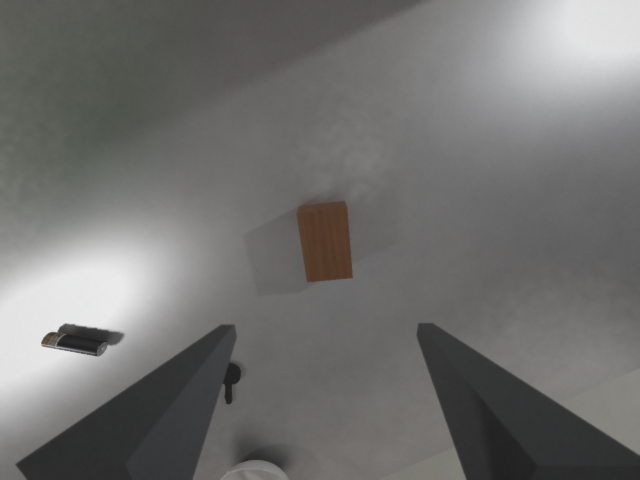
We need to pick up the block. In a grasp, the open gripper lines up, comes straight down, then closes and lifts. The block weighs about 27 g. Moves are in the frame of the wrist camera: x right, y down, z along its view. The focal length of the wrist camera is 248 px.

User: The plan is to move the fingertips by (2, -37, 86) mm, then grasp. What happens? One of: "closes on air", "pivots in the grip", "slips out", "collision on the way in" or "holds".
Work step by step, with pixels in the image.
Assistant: Open fingertips: (276, 242) and (376, 240)
Their height above the table: 14 mm
Way in: clear.
The fingers overlap it by 9 mm from their tips.
Width at the pads: 36 mm
Once gripped, the pads press on it about 5° from head-on.
Weight: about 27 g
Center of mass: (325, 241), 2 mm horizontally from the middle of where it's gripped
The pads can hold that.
Answer: holds

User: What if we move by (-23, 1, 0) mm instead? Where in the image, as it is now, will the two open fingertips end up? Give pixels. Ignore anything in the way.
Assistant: (181, 332) and (362, 330)

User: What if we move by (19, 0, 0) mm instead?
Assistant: (280, 330) and (462, 329)
